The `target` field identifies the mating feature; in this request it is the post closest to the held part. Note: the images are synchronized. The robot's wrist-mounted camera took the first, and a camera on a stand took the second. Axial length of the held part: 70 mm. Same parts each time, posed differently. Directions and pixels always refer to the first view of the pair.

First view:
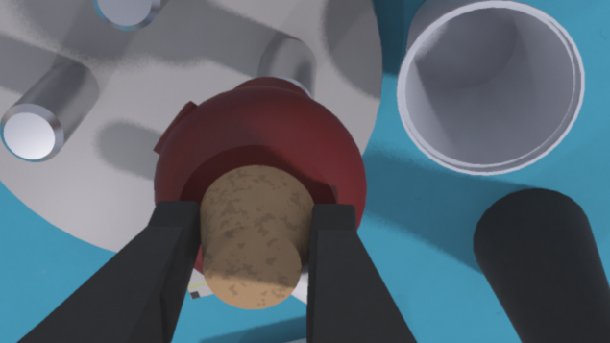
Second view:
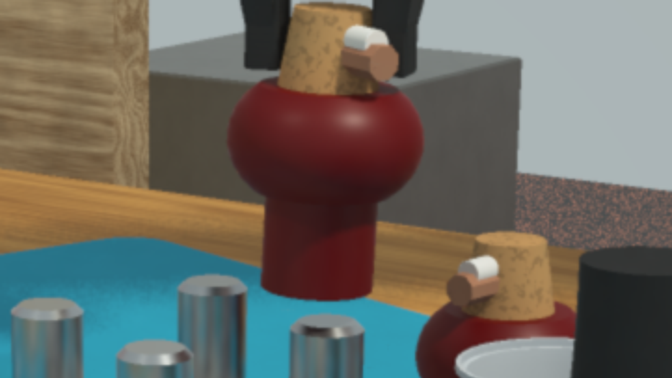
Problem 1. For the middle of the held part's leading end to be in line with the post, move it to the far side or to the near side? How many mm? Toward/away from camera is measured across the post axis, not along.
Near side, 1 mm
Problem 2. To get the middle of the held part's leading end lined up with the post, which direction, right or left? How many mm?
Right, 3 mm
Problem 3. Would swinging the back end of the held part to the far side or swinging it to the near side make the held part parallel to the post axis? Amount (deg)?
Far side, 1°
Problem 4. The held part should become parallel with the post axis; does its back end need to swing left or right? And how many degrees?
Left, 2°

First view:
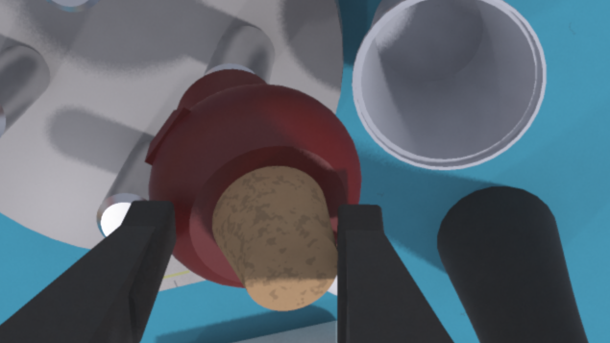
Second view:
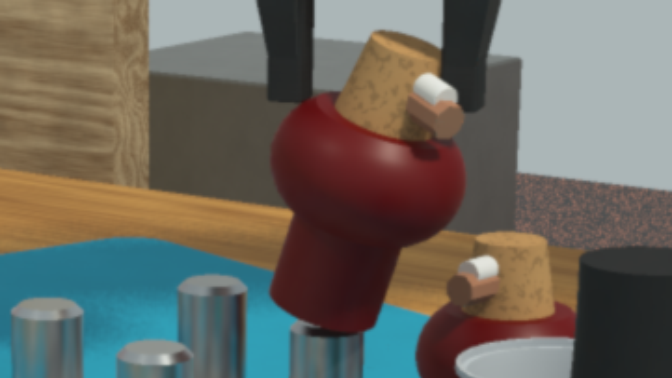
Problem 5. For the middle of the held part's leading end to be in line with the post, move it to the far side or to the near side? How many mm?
Near side, 4 mm
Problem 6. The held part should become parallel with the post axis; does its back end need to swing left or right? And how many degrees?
Left, 17°

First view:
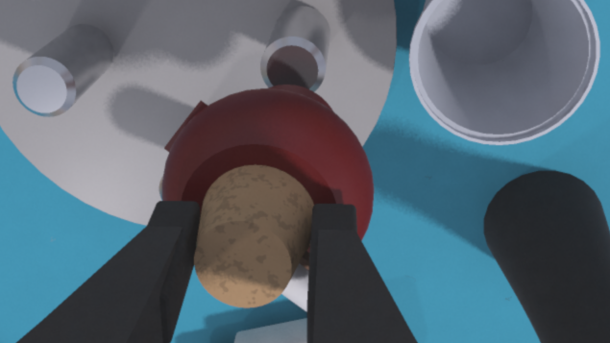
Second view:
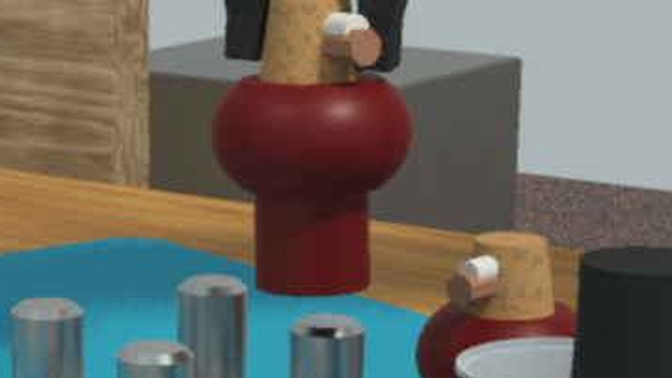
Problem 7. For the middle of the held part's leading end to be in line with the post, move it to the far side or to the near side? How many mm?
Near side, 14 mm
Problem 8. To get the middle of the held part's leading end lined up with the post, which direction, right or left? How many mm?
Left, 3 mm
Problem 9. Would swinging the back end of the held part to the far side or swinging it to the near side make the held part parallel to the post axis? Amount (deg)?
Far side, 1°
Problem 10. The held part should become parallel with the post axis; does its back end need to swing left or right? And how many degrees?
Right, 2°

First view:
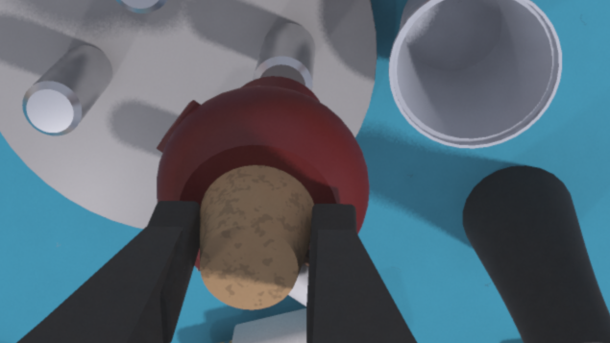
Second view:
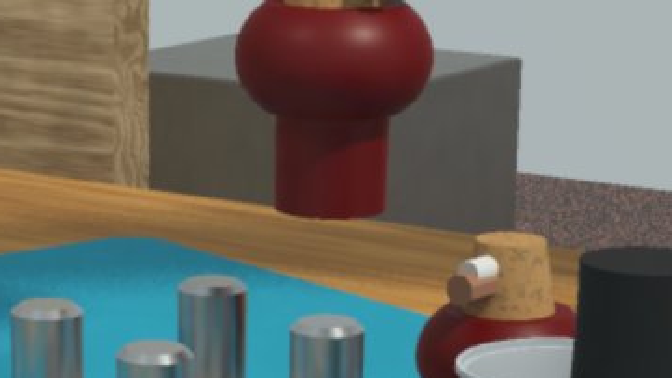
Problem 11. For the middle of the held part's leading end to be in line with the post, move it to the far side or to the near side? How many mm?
0 mm
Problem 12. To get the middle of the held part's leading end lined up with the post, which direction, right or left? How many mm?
0 mm
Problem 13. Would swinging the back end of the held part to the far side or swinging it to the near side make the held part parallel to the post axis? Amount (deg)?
0°
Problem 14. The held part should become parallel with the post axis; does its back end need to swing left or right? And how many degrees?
0°

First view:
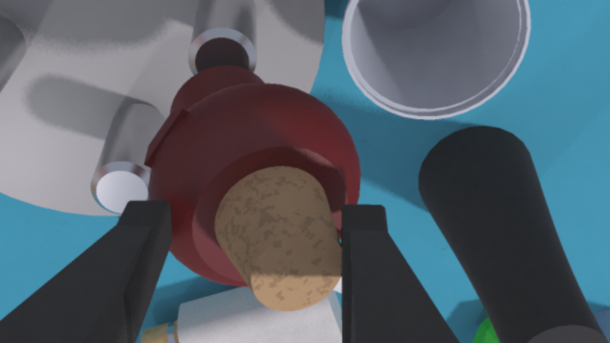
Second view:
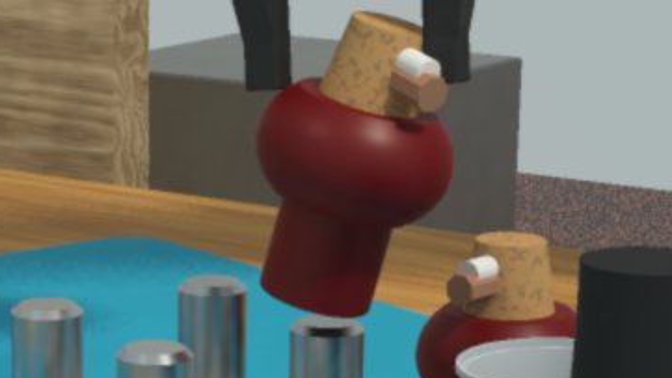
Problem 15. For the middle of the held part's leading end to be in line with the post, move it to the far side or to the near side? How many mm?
Near side, 11 mm
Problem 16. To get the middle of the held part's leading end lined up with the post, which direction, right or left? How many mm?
Left, 1 mm
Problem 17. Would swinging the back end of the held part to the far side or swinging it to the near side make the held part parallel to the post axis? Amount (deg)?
Far side, 2°
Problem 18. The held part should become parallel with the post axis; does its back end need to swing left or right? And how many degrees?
Left, 14°

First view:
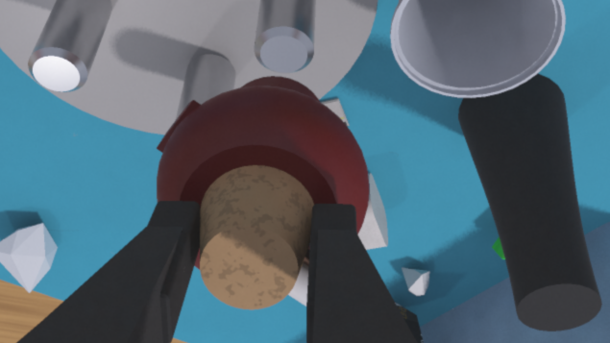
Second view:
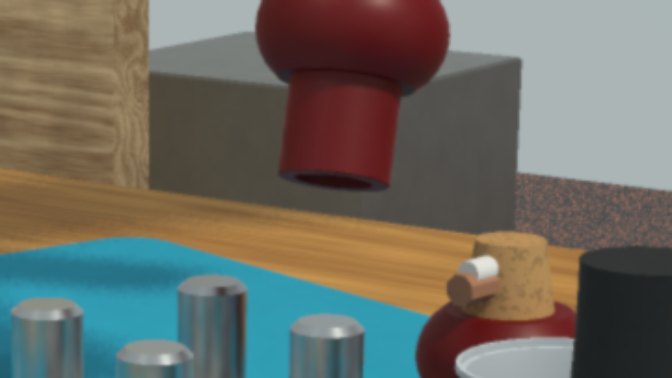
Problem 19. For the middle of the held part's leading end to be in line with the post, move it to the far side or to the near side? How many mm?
Far side, 4 mm
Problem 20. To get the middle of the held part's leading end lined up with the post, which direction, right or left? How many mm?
Right, 1 mm
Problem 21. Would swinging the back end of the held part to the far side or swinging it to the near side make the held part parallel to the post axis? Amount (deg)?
Far side, 20°
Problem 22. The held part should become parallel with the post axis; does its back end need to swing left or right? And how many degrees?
Right, 2°
